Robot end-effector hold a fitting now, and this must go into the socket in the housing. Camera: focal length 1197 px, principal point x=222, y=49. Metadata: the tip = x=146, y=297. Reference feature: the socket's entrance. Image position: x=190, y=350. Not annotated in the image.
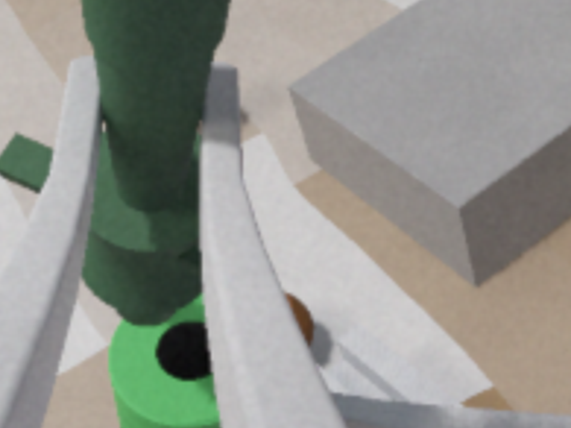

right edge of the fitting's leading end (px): x=180, y=293
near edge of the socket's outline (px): x=195, y=380
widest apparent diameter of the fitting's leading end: 69 px
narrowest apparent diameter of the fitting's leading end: 62 px
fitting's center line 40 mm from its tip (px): x=153, y=68
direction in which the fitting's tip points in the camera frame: [-0.06, 0.63, 0.77]
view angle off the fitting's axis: 28 degrees
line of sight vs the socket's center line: 35 degrees
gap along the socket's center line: 9.0 mm
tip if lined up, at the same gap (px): x=184, y=301
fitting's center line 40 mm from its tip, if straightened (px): x=102, y=14
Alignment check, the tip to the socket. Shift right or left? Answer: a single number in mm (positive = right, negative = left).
4.0
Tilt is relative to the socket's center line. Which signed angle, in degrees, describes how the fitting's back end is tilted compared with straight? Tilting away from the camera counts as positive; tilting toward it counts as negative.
-10°
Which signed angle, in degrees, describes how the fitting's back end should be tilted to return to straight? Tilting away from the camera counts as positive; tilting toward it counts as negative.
+10°
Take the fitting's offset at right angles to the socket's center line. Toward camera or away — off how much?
1.4 mm away from the camera.
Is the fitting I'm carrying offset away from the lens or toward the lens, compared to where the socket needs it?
It's offset away from the lens.
